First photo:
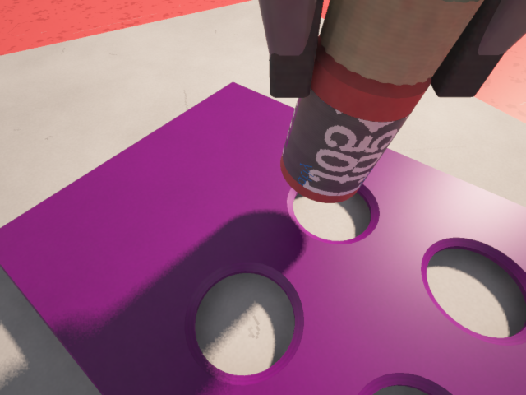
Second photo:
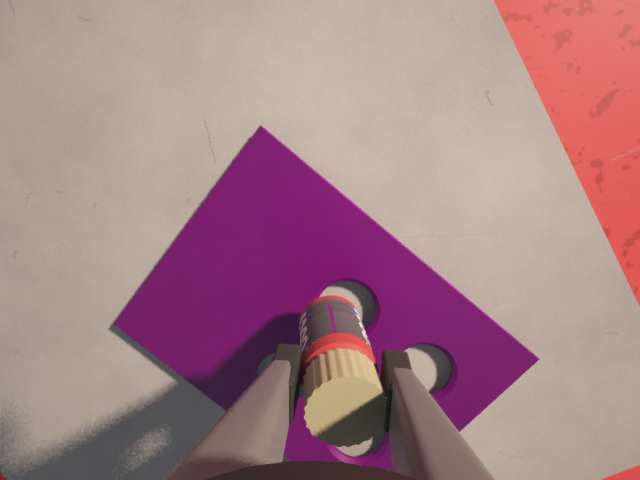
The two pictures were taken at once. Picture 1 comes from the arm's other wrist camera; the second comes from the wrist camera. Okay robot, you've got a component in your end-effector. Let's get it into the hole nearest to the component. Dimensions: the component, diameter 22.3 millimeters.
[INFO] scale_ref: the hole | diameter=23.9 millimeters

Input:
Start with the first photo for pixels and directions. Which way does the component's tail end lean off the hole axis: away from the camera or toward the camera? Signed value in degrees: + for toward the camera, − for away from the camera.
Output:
+2

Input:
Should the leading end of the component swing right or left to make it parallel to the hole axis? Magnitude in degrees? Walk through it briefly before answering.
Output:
Leading end at [318, 173]
30 mm back along its center line: [365, 74]
If it were straight, that would be at [340, 66]
The difference has a component of 25.6 px right
At about 5.27 px/mm, that's 25.6 / 5.27 = 4.9 mm
Its tail end leans asin(4.9 / 30) = 9° that way, so its leading end points left
Answer: 9° right

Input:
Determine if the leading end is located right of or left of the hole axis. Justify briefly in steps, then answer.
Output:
Leading end at [318, 173], hole at [332, 204]
Gap along the axis ≈ 12.7 mm
Pushed straight in, it lands at [312, 202]
Its miss has a component of 19.9 px left
Scale that way ≈ 3.33 px/mm
Offset = 19.9 / 3.33 = 6.0 mm
Answer: left
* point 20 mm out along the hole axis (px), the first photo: [346, 156]
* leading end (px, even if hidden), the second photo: [329, 320]
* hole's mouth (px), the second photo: [345, 310]
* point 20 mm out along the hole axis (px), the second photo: [345, 332]
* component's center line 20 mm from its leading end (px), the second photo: [335, 350]
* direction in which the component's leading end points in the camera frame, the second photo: [-0.06, -0.27, 0.96]
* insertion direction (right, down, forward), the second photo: [0.08, -0.19, 0.98]
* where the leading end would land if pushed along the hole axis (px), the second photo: [331, 307]
